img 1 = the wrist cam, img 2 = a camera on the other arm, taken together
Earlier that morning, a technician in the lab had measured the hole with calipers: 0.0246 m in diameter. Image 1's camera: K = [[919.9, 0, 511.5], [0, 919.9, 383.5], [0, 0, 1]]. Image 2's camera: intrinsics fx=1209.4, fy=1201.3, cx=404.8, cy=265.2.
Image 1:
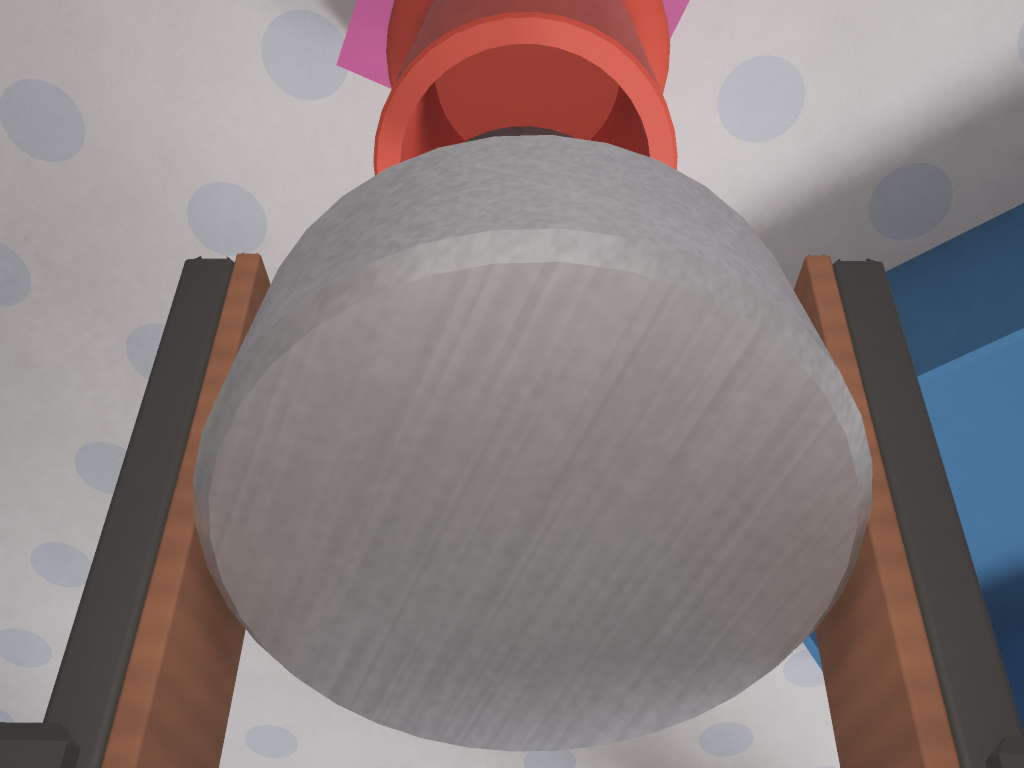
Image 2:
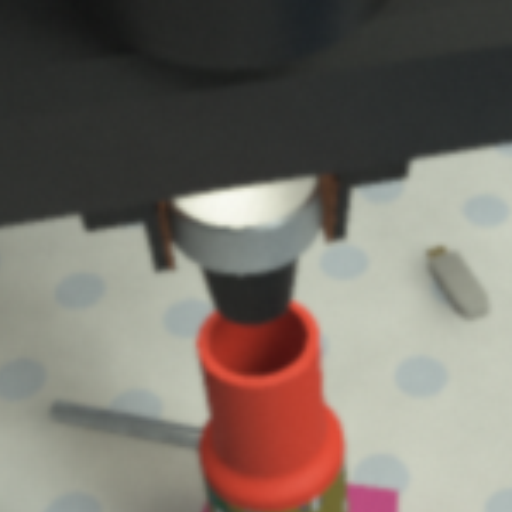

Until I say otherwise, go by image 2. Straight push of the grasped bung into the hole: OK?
Yes. It's lined up and straight, so guide it straight in.
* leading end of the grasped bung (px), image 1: (522,237)
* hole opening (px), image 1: (524,173)
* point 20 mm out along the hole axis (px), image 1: (522,261)
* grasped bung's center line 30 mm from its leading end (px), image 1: (529,452)
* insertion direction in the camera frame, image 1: [0.02, -0.54, 0.84]
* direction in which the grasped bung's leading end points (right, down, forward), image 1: [0.00, -0.54, 0.84]
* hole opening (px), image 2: (258,337)
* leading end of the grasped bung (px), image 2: (252,295)
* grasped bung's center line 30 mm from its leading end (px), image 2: (244,202)
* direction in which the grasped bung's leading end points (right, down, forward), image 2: [-0.03, 0.69, 0.72]
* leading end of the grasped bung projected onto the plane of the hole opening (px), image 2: (257,337)
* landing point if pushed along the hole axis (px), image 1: (524,173)
